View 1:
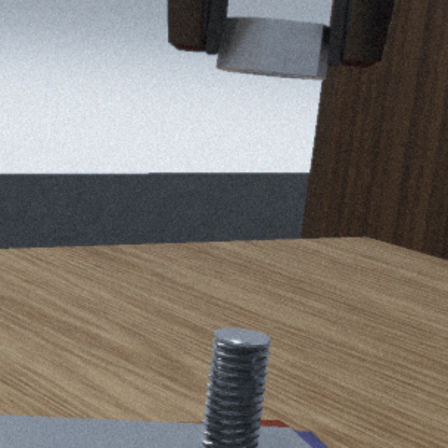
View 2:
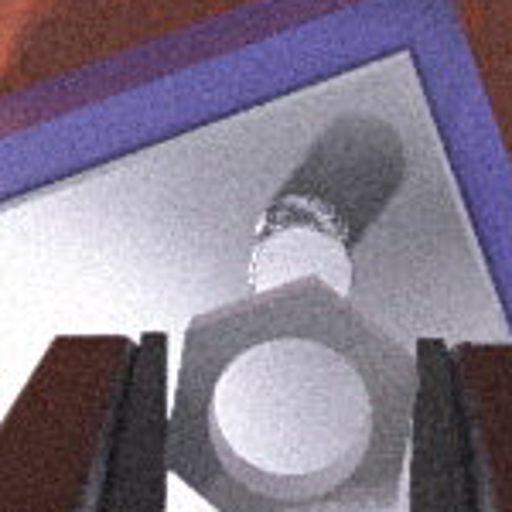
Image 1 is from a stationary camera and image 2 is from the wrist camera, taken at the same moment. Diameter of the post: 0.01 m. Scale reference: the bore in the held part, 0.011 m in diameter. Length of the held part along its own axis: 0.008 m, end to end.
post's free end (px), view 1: (242, 335)
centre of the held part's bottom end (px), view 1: (270, 75)
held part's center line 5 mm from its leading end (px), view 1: (274, 44)
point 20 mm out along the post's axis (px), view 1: (257, 219)
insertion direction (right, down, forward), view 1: [-0.08, 0.98, 0.19]
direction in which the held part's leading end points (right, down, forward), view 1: [-0.10, 0.99, 0.10]
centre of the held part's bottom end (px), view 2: (291, 399)
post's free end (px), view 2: (302, 276)
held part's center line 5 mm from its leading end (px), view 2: (290, 410)
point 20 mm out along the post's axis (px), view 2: (302, 320)
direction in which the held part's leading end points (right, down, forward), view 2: [0.01, -0.09, 1.00]
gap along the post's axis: 44.1 mm
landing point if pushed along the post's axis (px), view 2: (293, 281)
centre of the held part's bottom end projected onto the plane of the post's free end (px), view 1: (237, 335)

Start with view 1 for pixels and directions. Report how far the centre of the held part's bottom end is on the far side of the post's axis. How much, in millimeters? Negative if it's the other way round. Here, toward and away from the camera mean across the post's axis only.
-0.5

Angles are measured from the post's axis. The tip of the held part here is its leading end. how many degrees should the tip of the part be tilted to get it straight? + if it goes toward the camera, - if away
-5°

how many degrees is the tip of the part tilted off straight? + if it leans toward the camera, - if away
+5°

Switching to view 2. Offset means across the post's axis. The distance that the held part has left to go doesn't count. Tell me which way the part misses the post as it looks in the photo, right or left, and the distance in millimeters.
Left, 0.8 millimeters

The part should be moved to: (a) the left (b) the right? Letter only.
b
